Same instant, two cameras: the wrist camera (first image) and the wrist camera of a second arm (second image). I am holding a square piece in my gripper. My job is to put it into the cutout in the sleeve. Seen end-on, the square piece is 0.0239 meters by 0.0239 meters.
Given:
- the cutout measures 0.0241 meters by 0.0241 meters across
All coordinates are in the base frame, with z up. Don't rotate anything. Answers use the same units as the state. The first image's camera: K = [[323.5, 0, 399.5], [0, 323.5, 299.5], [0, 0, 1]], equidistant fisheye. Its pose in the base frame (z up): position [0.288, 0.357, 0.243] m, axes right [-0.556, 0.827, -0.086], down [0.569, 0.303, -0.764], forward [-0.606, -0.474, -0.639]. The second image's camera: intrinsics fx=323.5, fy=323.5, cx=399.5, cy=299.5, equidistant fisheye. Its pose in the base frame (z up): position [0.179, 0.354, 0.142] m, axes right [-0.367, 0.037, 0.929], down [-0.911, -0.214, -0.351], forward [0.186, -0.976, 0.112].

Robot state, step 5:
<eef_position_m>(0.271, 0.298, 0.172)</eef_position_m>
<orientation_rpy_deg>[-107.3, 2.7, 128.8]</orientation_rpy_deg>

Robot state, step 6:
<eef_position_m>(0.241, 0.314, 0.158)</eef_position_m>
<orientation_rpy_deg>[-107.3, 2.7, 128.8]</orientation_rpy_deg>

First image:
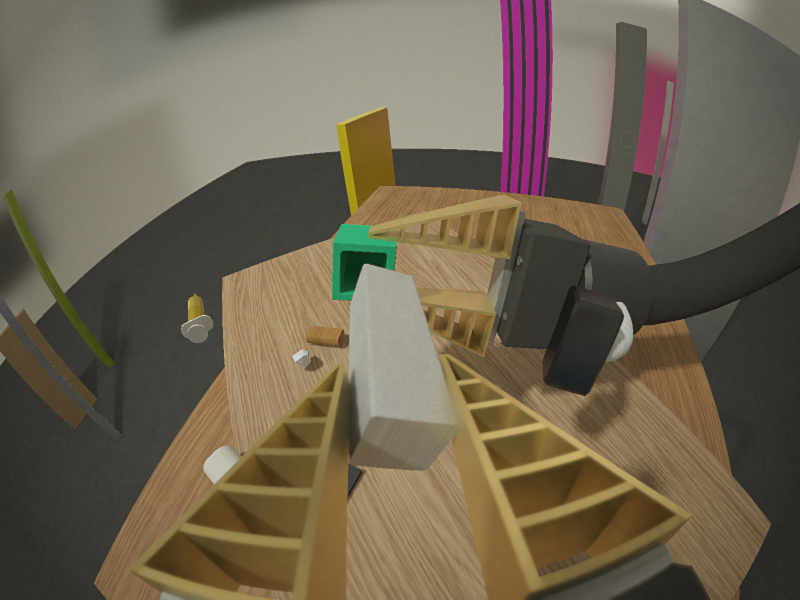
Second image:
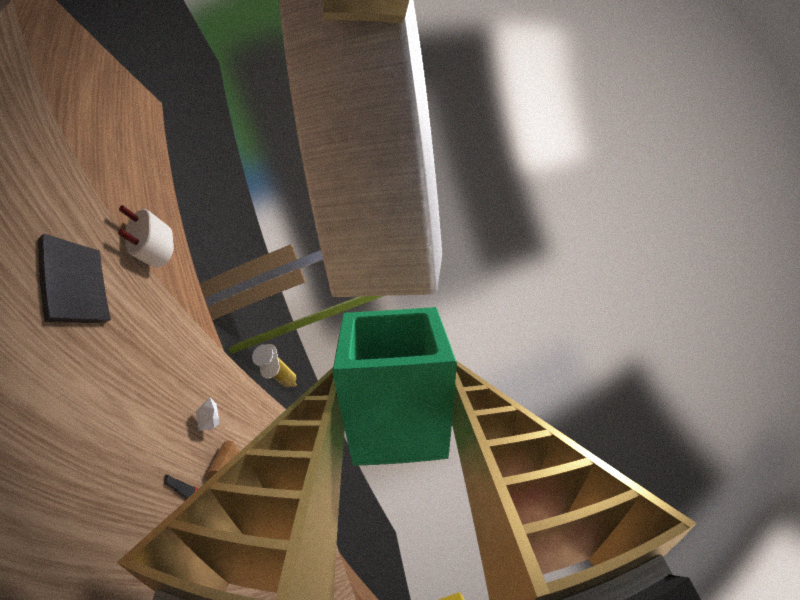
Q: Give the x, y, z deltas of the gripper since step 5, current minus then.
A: (-0.030, 0.016, -0.014)
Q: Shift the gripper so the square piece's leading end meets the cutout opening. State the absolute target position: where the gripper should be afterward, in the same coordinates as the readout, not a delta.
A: (0.229, 0.292, 0.154)
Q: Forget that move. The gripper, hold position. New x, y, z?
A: (0.241, 0.314, 0.158)
